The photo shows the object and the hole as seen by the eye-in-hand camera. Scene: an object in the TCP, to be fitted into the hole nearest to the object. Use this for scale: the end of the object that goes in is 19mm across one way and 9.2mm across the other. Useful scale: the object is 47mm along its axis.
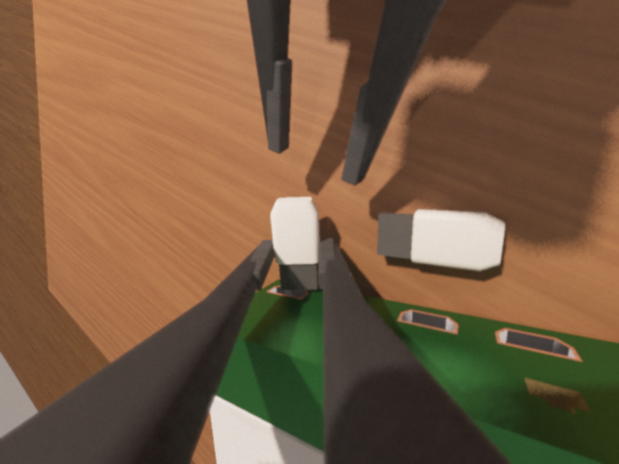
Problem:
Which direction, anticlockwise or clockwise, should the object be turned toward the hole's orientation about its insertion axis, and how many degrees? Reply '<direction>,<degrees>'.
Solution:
clockwise,26.1
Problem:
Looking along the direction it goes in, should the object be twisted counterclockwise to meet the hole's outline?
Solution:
No.
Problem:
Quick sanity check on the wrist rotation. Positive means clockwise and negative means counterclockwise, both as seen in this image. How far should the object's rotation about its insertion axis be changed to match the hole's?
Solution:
26.1°
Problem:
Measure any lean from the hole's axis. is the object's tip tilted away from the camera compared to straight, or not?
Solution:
yes
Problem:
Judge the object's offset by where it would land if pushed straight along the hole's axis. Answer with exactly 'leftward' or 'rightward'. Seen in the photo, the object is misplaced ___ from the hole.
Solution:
rightward
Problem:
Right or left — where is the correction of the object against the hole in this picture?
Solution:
Left
